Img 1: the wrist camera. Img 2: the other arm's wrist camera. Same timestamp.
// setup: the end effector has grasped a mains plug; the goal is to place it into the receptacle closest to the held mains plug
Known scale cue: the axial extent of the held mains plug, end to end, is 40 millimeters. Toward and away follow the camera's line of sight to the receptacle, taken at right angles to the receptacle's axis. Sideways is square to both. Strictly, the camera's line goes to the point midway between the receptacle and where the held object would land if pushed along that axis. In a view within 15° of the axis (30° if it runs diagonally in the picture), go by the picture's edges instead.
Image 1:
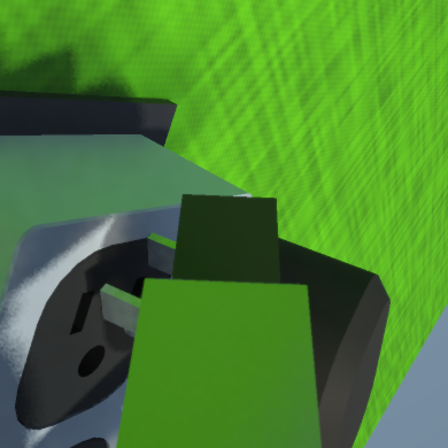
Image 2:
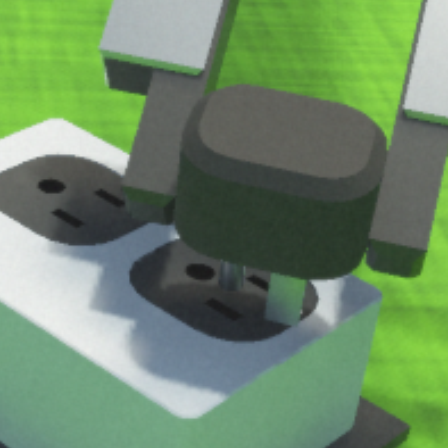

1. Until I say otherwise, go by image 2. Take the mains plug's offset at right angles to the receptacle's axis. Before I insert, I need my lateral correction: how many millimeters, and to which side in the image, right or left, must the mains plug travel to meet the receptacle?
7.2 mm, left

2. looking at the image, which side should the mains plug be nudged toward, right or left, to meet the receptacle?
left

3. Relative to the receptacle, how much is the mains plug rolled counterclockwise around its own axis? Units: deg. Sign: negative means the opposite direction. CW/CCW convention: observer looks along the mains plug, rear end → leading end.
27

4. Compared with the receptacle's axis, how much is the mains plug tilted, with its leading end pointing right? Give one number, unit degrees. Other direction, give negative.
1

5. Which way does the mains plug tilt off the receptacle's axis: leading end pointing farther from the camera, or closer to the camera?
farther

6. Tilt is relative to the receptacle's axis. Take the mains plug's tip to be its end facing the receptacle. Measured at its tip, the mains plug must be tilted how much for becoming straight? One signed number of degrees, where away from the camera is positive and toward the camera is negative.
-12°

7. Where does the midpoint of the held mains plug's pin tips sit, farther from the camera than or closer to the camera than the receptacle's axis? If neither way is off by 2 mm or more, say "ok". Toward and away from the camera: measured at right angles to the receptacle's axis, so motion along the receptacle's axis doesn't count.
closer
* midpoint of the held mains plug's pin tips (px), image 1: [128, 295]
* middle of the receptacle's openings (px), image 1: [101, 330]
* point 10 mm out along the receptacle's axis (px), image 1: [143, 363]
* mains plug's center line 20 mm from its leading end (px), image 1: [237, 344]
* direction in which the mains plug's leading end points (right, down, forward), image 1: [-0.89, -0.27, 0.38]
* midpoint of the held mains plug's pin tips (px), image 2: [261, 291]
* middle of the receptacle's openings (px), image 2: [223, 285]
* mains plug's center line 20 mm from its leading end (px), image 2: [273, 213]
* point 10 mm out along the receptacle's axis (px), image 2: [230, 241]
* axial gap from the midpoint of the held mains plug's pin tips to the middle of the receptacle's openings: 3.1 mm
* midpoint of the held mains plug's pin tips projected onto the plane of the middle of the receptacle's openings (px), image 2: [258, 305]
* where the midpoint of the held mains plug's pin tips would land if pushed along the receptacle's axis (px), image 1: [115, 285]

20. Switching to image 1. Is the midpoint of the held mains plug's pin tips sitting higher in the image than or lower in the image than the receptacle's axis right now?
higher

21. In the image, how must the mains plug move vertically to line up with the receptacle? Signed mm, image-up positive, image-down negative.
-7.0 mm
